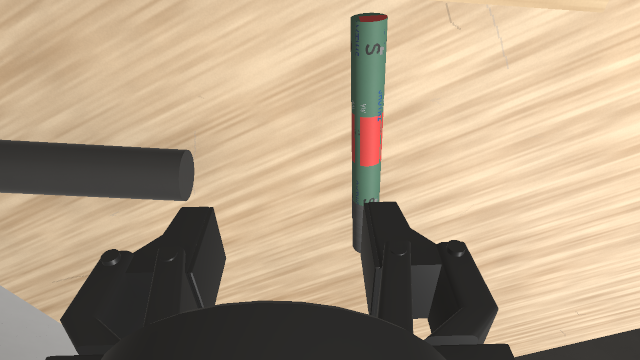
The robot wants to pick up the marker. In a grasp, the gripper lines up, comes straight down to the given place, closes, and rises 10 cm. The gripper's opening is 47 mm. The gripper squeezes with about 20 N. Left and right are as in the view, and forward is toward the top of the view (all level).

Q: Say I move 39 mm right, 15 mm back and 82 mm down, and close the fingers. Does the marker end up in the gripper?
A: Yes.
